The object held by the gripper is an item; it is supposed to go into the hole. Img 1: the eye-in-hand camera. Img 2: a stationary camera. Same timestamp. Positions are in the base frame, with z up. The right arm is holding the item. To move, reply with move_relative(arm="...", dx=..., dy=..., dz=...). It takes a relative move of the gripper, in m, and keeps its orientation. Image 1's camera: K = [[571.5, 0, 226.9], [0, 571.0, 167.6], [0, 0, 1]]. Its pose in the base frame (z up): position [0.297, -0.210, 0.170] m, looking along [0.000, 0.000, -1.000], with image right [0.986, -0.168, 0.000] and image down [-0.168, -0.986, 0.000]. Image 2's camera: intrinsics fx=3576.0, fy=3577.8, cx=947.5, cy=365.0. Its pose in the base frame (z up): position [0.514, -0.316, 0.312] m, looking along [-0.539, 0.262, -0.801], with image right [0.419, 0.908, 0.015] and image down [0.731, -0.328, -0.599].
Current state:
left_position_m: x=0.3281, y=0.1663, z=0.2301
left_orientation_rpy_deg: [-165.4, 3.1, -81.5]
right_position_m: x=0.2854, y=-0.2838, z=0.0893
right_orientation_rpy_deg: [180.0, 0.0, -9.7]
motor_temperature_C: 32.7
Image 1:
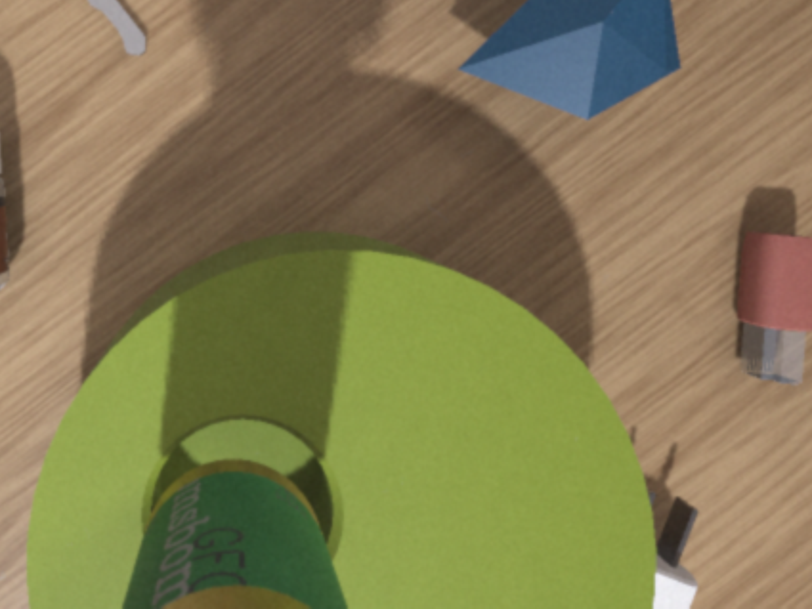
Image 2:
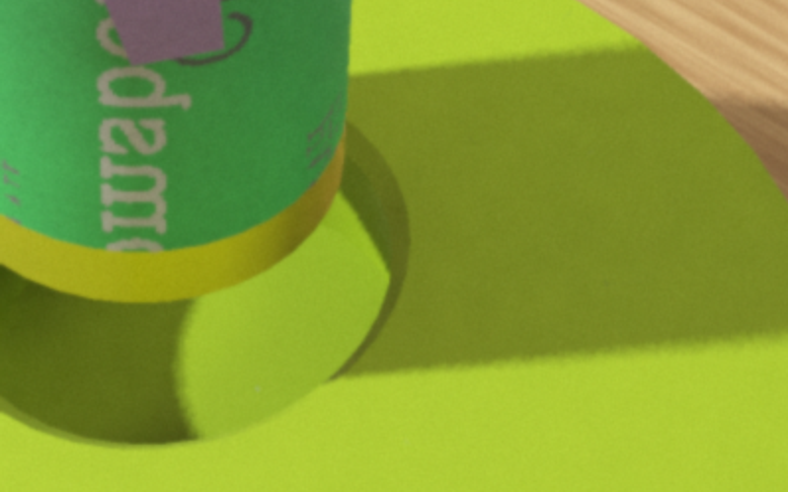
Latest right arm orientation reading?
[180.0, 0.0, -9.7]
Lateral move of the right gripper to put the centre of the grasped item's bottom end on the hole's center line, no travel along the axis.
move_relative(arm="right", dx=0.0024, dy=0.0001, dz=0.0000)
